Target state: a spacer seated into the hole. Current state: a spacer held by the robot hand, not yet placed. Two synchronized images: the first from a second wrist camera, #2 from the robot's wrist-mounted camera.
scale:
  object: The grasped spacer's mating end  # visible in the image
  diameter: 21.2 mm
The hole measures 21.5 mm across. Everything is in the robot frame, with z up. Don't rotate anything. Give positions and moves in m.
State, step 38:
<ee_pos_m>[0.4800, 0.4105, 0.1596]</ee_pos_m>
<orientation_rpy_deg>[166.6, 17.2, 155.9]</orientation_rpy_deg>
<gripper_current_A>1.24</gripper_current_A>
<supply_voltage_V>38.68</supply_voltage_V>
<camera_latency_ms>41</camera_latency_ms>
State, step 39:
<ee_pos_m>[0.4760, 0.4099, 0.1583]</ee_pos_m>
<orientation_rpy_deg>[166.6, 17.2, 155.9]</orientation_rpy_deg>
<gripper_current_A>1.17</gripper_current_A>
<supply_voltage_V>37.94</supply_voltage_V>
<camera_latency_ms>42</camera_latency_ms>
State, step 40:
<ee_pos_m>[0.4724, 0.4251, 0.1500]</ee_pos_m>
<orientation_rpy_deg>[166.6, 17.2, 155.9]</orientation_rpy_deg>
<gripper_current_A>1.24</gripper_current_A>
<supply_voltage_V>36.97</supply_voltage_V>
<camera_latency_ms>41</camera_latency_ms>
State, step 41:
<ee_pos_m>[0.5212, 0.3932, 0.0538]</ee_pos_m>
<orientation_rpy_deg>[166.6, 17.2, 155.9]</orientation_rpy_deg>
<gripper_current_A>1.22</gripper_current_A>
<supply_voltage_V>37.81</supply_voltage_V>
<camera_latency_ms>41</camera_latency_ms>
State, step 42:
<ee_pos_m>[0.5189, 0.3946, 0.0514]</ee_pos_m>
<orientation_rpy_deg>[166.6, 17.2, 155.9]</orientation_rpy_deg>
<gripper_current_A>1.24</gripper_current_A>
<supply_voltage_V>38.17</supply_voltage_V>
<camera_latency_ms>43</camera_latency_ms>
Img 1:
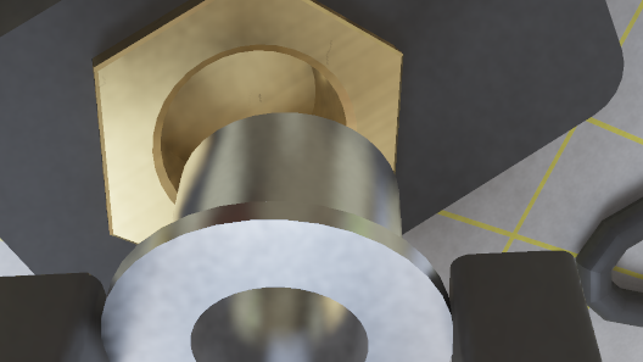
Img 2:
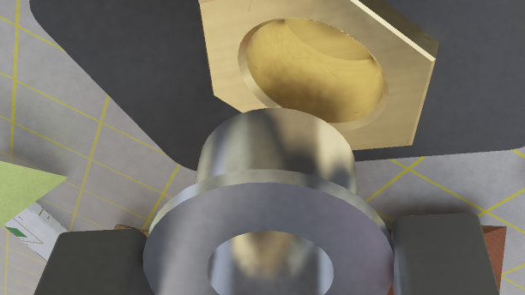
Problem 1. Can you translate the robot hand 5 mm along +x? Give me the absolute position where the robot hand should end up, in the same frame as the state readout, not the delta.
[0.5239, 0.3946, 0.0514]
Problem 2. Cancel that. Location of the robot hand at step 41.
[0.5212, 0.3932, 0.0538]
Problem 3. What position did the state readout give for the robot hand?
[0.5189, 0.3946, 0.0514]
